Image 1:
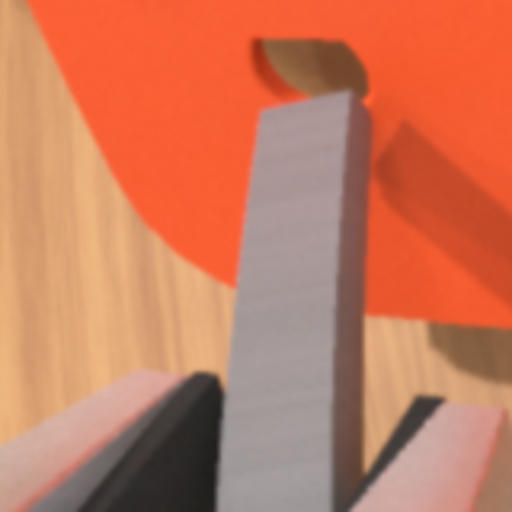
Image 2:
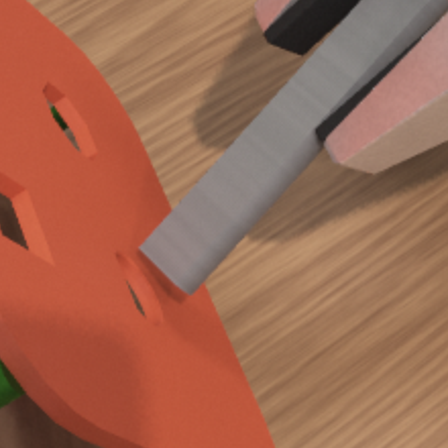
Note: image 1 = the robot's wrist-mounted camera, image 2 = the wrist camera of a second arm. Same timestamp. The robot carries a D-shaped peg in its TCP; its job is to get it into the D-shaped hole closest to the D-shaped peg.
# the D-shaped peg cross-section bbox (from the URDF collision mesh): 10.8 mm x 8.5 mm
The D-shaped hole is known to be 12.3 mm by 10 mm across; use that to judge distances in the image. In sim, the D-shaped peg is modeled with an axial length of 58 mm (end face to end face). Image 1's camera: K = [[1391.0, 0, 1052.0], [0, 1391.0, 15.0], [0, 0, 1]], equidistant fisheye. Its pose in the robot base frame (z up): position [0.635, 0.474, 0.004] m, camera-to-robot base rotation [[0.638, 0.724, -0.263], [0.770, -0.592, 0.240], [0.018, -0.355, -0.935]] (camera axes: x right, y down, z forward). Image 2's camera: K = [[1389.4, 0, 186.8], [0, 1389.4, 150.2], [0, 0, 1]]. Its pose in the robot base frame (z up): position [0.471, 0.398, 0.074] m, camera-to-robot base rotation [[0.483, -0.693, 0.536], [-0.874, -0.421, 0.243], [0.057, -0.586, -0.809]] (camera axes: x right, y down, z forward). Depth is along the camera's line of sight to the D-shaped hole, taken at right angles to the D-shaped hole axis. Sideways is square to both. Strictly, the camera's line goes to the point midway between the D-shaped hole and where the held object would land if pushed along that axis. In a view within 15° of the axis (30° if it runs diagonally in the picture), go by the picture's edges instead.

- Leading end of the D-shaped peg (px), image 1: [316, 125]
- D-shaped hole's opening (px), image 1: [309, 74]
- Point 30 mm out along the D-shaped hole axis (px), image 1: [175, 324]
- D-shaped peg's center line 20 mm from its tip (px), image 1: [301, 287]
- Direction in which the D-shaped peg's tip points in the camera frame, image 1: [-0.33, -0.59, 0.74]
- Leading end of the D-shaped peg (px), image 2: [165, 271]
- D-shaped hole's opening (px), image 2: [138, 288]
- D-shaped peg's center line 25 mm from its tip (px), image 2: [275, 148]
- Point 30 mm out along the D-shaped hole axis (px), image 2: [308, 185]
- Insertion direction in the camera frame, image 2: [-0.83, 0.52, 0.20]
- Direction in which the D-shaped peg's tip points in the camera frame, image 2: [-0.67, 0.74, 0.02]
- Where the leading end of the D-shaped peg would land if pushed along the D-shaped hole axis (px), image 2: [143, 285]
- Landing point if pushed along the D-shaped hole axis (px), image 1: [332, 96]

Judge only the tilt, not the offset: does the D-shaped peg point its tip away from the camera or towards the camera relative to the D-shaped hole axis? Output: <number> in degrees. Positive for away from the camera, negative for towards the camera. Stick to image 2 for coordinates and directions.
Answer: -9

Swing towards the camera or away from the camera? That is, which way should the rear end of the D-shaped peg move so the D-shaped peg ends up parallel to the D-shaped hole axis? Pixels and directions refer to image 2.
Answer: Towards

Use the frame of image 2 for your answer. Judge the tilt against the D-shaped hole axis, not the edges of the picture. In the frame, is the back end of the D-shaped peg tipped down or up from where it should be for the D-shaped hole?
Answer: up

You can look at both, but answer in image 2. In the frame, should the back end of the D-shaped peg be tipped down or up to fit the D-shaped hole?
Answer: down

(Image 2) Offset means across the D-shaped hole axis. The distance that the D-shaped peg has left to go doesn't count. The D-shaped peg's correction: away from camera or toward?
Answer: Toward the camera.

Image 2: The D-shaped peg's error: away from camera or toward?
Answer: Away from the camera.
